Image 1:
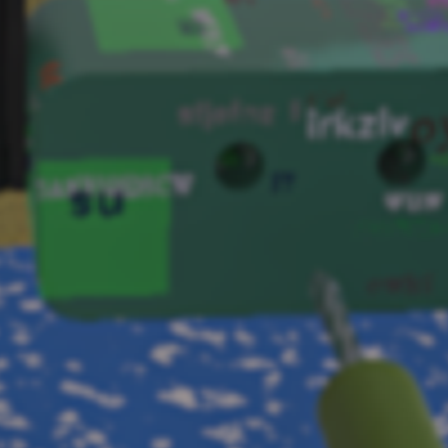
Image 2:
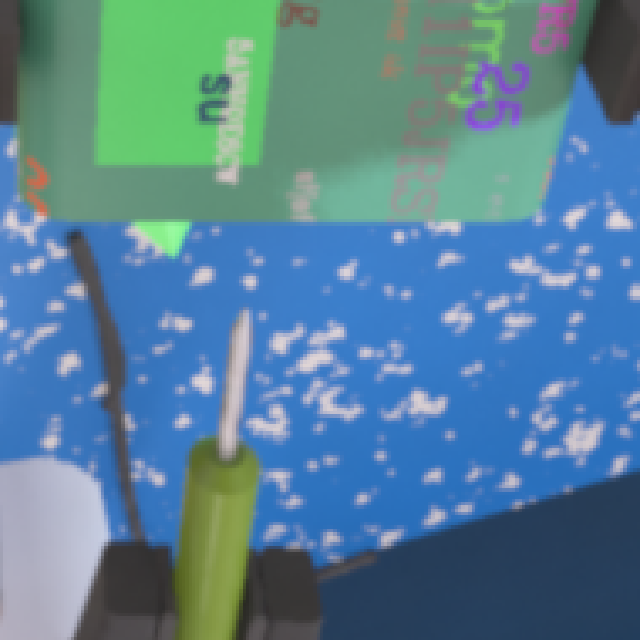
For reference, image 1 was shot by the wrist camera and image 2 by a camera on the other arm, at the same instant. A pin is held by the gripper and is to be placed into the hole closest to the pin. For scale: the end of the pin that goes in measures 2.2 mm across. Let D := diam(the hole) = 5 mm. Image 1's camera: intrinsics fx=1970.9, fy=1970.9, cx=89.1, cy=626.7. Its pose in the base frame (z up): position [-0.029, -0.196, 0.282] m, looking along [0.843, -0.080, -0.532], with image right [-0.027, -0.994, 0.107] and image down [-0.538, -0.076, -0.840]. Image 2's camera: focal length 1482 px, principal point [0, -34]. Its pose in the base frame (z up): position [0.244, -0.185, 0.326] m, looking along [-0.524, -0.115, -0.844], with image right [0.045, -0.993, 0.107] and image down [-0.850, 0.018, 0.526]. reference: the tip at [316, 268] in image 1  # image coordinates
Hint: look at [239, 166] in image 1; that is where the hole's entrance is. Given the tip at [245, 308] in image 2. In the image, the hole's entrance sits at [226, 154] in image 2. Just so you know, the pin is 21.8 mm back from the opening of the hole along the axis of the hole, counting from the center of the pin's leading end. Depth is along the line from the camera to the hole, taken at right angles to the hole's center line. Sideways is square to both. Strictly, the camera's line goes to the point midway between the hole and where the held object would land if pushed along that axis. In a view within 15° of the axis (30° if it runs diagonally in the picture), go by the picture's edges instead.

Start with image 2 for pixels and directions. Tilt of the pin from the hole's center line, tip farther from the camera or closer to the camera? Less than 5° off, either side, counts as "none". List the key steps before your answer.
Tip at [245, 308]
50 mm back along its center line: [205, 593]
If it were straight, that would be at [208, 603]
The difference has a component of 8.8 px farther from the camera
At about 7.24 px/mm, that's 8.8 / 7.24 = 1.2 mm
Its back end leans asin(1.2 / 50) = 1° that way, so its tip points closer to the camera
So: none
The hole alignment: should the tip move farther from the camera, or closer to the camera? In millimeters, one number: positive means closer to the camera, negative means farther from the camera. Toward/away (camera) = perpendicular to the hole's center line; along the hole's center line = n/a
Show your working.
Image 2: tip at [245, 308], hole at [226, 154]
Image 1: tip at [316, 268], hole at [239, 166]
Let g be the gap along the axis, d the offset away from image 2's camera, and s the offset to the right in image 2
s ≈ 3.6 mm
In image 2 it looks 15.4 mm out along the axis: 0.77 g - 0.63 d + 0.01 s = 15.4
In image 1 it looks 10.8 mm out along the axis: 0.37 g + 0.91 d + 0.16 s = 10.8
Solving: g = 21.9 mm, d = 2.3 mm
So: +2.3
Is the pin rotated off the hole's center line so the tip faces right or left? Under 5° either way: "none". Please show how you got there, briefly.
Tip at [245, 308]
50 mm back along its center line: [205, 593]
If it were straight, that would be at [208, 603]
The difference has a component of 4.1 px left
At about 8.36 px/mm, that's 4.1 / 8.36 = 0.5 mm
Its back end leans asin(0.5 / 50) = 1° that way, so its tip points right
So: none
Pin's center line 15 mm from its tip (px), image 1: [345, 346]
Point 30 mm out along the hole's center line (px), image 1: [287, 293]
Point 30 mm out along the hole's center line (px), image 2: [203, 374]
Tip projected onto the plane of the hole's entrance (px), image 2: [266, 144]
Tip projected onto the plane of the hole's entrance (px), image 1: [279, 180]
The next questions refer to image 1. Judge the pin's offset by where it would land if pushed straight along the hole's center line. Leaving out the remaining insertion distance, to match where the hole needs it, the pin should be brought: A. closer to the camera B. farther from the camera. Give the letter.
A
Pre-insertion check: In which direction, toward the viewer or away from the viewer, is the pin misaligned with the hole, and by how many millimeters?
Away from the viewer, 2.9 mm
